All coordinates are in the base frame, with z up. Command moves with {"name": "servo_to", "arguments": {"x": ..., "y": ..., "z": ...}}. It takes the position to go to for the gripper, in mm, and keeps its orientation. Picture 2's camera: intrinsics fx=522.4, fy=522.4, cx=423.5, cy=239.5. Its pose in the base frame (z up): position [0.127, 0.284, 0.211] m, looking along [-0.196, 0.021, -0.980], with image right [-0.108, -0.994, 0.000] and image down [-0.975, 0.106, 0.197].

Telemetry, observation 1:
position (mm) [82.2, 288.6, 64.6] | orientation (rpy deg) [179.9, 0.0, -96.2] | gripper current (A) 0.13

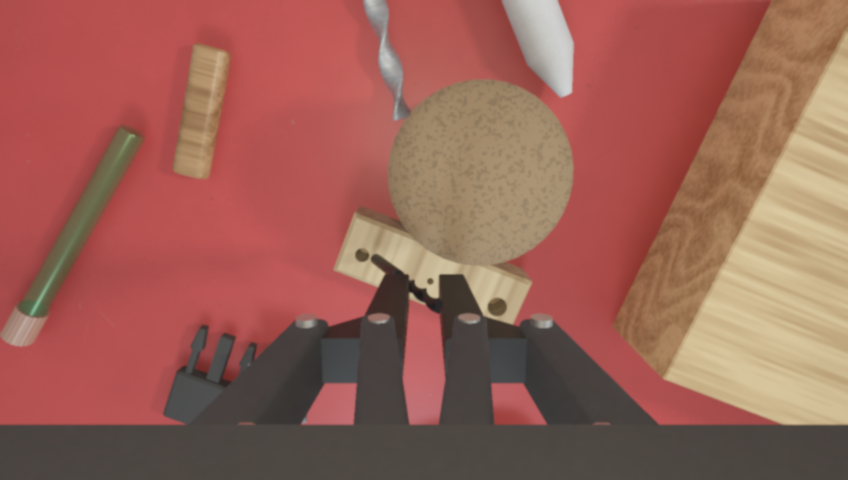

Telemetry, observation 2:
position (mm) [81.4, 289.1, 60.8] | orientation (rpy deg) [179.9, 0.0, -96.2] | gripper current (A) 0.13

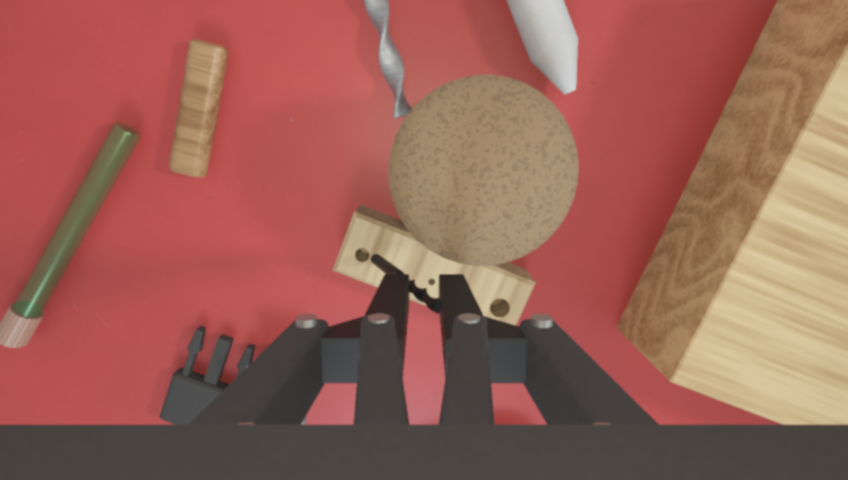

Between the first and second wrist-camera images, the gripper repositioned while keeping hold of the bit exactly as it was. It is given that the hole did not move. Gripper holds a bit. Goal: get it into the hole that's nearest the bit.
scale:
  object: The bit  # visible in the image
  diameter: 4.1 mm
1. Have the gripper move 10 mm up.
{"name": "servo_to", "arguments": {"x": 81.4, "y": 289.1, "z": 70.8}}

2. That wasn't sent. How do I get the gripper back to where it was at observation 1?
{"name": "servo_to", "arguments": {"x": 82.2, "y": 288.6, "z": 64.6}}
